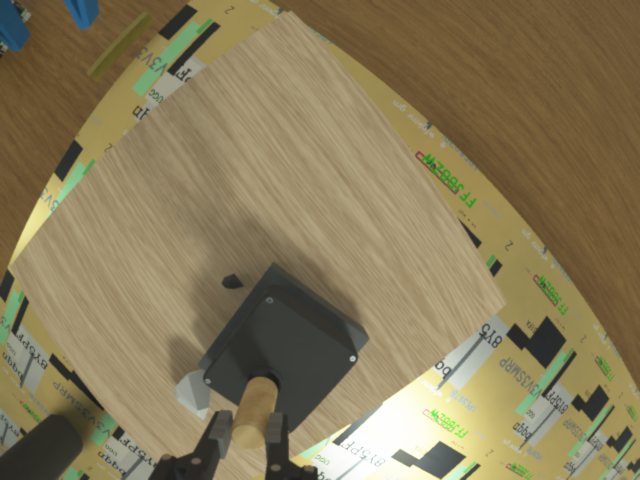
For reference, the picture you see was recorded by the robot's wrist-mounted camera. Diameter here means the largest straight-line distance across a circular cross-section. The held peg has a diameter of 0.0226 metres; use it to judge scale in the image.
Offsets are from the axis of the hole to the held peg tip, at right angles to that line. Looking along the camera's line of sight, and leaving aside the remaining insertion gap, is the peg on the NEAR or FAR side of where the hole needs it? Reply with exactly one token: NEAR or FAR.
NEAR
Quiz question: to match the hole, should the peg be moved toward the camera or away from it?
Away from it
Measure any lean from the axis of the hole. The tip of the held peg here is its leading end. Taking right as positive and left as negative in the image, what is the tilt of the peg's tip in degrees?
2°
